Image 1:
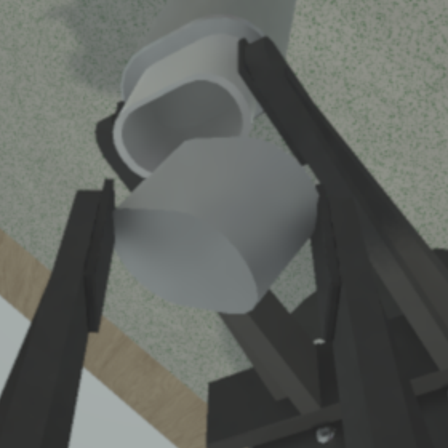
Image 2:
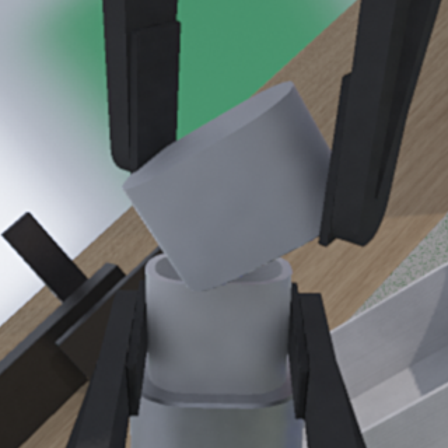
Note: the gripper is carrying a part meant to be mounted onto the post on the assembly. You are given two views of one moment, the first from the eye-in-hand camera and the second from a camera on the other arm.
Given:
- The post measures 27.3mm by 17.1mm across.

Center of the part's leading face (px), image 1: [245, 186]
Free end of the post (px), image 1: [181, 128]
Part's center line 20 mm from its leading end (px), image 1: [179, 258]
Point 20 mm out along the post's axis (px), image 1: [161, 178]
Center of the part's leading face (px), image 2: [268, 239]
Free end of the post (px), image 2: [218, 266]
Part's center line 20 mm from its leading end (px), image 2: [206, 137]
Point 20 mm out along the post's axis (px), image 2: [219, 162]
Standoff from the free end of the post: 9.7 mm
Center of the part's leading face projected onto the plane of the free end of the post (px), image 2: [266, 292]
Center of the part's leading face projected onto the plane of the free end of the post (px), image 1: [250, 162]

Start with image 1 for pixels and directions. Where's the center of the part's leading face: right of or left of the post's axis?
Right

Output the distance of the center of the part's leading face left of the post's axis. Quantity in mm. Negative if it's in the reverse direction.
-14.4

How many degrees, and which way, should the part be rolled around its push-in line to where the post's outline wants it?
7° counterclockwise.

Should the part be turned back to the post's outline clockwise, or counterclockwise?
counterclockwise

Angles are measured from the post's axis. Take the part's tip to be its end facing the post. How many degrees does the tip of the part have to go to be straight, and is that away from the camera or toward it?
23°, away from the camera

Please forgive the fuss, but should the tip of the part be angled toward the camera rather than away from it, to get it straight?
No

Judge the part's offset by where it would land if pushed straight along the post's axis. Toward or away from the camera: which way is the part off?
Away from the camera

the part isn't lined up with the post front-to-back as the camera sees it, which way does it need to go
forward, toward the camera

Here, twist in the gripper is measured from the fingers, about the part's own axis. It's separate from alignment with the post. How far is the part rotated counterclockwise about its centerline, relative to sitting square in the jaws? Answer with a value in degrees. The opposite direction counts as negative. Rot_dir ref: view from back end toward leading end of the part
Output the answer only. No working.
32

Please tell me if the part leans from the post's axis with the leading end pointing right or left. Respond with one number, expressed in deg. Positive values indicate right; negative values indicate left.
22

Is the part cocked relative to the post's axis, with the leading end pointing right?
Yes

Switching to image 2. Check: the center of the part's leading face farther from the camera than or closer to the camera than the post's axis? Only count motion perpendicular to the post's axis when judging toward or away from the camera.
Closer

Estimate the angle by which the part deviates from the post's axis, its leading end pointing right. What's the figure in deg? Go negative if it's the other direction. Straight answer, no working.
32

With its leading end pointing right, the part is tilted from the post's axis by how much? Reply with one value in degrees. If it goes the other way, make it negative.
32
